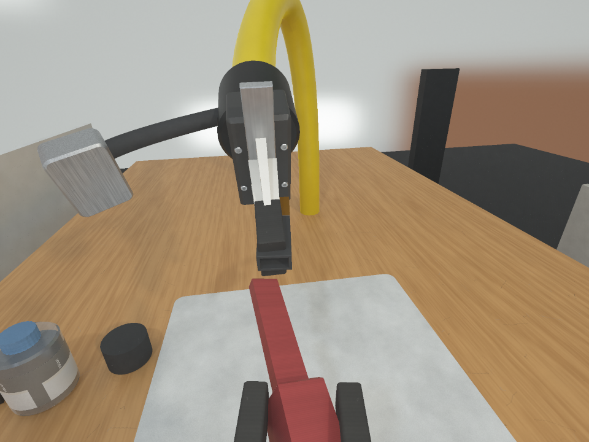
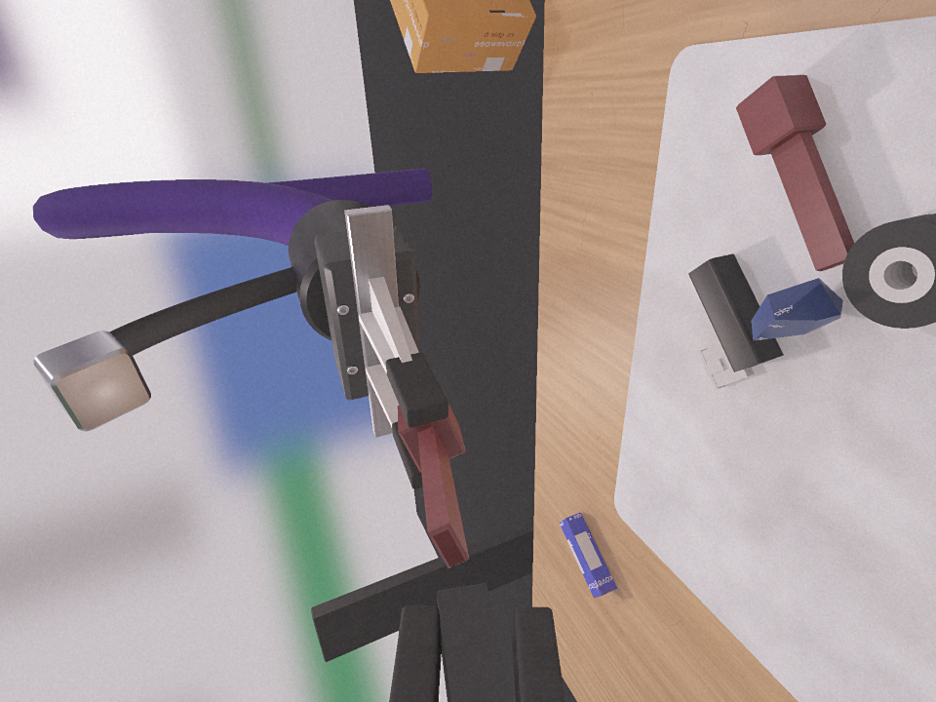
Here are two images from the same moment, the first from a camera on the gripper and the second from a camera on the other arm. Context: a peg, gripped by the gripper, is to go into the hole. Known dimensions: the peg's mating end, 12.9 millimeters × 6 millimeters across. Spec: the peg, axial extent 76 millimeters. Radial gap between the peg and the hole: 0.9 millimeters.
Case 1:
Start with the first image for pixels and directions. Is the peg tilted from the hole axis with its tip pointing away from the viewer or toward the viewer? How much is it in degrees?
0 degrees
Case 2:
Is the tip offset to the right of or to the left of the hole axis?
Left
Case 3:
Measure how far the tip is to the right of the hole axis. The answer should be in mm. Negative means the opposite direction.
-6
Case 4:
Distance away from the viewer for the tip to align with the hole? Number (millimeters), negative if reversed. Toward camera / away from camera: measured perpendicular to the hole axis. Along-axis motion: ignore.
1
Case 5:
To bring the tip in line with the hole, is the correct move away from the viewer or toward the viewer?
Away
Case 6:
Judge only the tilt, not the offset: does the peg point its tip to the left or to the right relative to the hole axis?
Left
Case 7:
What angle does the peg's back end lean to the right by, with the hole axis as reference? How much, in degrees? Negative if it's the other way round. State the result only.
14
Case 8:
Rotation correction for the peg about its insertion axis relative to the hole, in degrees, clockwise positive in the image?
-21
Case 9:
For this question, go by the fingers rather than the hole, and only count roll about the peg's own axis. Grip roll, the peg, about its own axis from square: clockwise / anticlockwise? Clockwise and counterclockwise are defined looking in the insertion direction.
Clockwise
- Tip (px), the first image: (262, 281)
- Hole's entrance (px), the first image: (274, 263)
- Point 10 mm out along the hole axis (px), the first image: (274, 278)
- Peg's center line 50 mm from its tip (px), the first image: (290, 384)
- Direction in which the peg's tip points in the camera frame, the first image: [-0.28, -0.63, 0.72]
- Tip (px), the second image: (449, 548)
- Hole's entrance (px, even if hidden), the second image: (461, 607)
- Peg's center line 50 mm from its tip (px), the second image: (433, 447)
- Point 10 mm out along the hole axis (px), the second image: (455, 569)
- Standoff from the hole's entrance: 12 mm
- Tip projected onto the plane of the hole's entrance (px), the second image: (456, 595)
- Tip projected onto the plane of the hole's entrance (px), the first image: (263, 262)
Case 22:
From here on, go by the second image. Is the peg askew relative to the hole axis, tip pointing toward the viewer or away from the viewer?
Toward
